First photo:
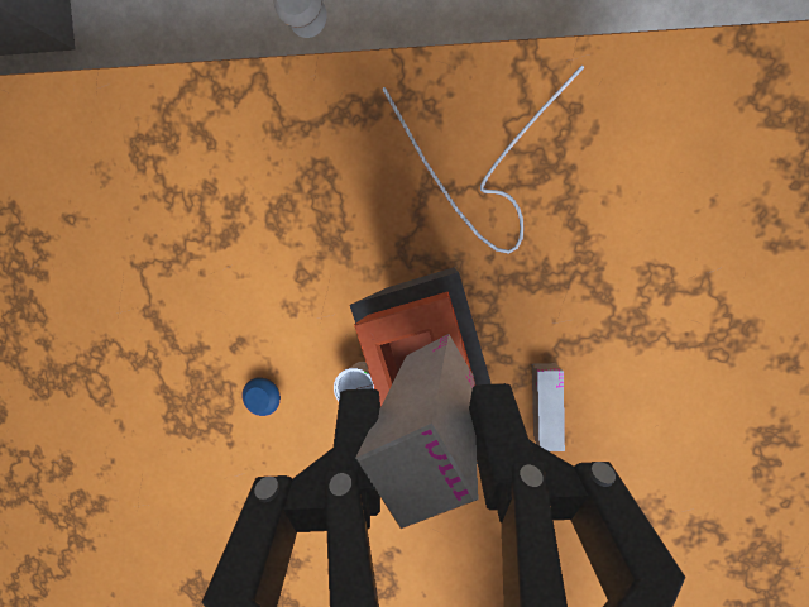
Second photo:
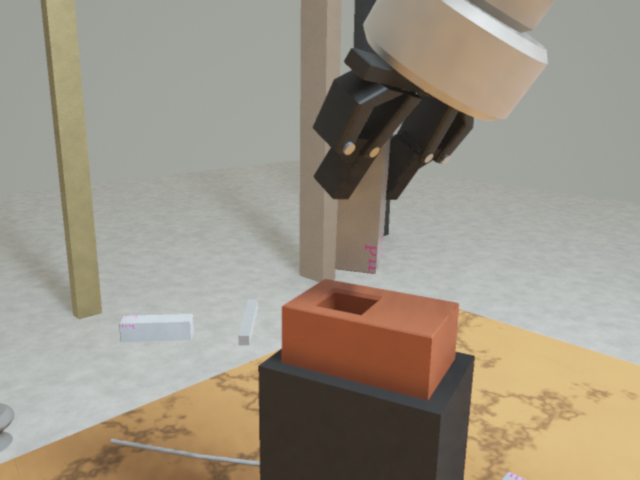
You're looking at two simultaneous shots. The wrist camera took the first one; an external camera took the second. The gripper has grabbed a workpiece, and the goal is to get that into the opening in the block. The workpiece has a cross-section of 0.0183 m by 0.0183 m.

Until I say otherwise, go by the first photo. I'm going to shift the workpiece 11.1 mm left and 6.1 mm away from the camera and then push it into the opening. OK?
No. Tilt the workpiece's rear end 2 deg right and 5 deg towards the camera, pivoting on its tip. Roll it 13 deg clockwise, as seen from its rear end. Then make that move, and guide it straight in.
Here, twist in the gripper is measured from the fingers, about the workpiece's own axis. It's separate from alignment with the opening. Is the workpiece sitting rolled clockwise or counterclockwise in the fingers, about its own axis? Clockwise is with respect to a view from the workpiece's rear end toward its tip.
Counterclockwise
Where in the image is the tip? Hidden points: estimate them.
[439, 365]
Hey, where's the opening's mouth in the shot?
[411, 363]
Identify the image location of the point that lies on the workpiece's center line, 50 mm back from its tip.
[423, 441]
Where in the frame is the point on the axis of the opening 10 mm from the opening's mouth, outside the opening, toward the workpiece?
[408, 371]
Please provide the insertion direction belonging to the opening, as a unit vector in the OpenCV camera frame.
[0.12, -0.12, 0.99]
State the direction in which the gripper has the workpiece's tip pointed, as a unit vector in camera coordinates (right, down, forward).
[0.17, -0.19, 0.97]
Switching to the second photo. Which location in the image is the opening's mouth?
[346, 300]
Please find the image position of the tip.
[358, 264]
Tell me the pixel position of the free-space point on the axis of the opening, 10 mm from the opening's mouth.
[347, 279]
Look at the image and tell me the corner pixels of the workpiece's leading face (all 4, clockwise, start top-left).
[344, 255], [380, 260], [374, 274], [336, 269]
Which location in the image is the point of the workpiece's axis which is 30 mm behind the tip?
[362, 201]
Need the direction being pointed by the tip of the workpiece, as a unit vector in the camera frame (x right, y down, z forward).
[-0.03, 0.94, 0.35]
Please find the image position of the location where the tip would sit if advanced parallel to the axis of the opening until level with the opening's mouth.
[358, 292]
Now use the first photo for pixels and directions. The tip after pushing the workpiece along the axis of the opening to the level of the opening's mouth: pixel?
[440, 355]
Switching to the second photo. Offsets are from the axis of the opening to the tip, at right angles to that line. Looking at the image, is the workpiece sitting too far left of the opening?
No
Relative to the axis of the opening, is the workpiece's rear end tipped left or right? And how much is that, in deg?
Right, 1 deg
